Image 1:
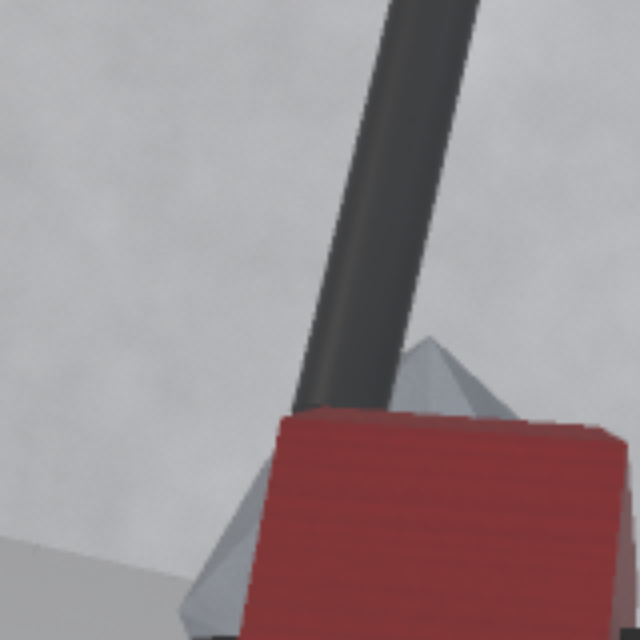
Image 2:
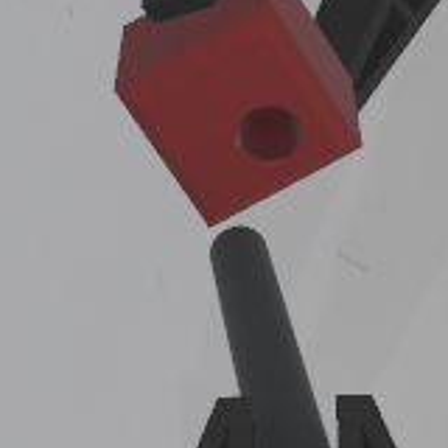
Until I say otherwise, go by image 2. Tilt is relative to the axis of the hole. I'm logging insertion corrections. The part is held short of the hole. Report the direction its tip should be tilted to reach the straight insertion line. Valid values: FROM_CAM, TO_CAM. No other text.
TO_CAM
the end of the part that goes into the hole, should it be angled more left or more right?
right
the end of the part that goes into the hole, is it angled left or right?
left
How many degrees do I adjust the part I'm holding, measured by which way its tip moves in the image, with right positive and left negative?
6°
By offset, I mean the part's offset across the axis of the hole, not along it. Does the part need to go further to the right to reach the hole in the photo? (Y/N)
Y
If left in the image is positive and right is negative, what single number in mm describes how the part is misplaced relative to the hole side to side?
+4.2 mm
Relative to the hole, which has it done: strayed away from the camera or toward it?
away
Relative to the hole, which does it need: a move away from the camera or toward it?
toward
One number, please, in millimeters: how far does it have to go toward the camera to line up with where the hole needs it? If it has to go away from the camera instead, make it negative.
+12.1 mm
